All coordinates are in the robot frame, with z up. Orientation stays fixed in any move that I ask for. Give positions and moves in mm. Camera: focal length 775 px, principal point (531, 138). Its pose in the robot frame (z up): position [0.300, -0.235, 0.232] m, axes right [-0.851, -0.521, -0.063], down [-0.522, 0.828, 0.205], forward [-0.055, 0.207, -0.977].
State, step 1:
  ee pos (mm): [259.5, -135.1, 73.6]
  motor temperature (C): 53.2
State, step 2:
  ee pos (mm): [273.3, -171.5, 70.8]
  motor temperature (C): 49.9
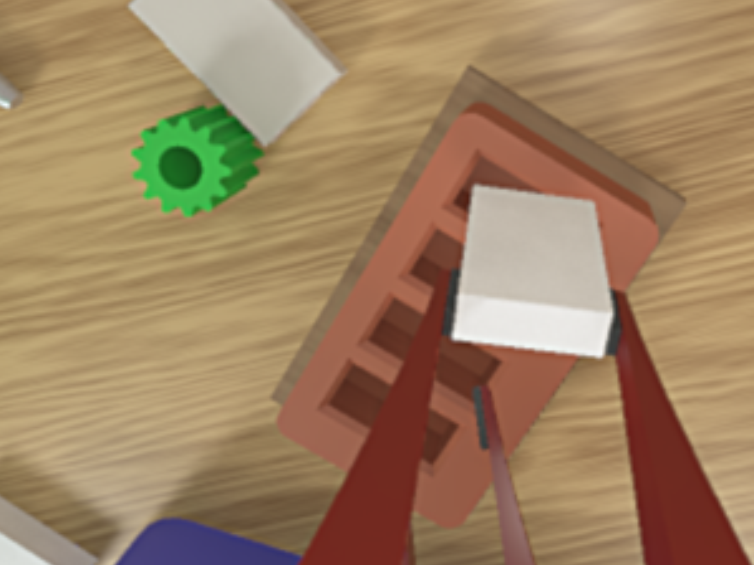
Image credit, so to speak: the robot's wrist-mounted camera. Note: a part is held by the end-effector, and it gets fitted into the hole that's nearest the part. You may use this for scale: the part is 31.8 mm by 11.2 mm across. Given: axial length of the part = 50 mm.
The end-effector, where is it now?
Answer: [273.3, -171.5, 70.8]
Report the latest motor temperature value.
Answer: 49.9 C
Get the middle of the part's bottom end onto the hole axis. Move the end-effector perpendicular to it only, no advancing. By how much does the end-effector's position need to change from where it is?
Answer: [0.3, 5.3, 0.0]
